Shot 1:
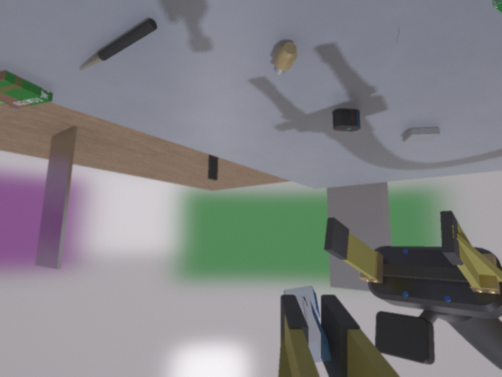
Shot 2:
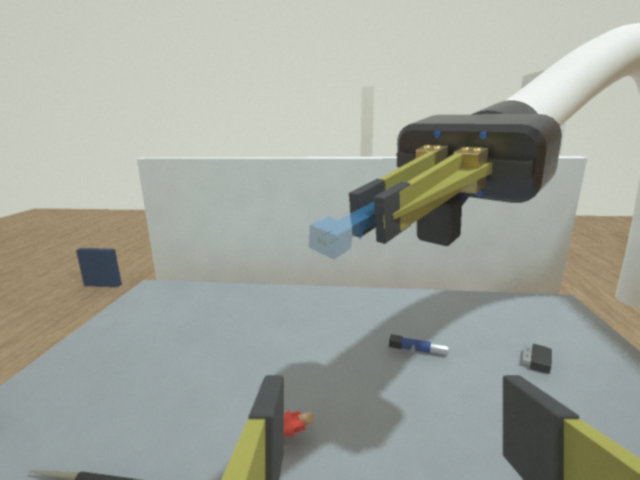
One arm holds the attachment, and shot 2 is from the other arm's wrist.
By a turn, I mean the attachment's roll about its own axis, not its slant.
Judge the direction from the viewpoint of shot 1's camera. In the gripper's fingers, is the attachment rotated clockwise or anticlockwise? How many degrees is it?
10 degrees anticlockwise
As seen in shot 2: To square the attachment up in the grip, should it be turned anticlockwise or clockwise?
Anticlockwise
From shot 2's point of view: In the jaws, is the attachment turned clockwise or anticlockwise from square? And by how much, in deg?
10 degrees clockwise
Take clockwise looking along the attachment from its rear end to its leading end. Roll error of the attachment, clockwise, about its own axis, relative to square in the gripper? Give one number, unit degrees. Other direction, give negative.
-10
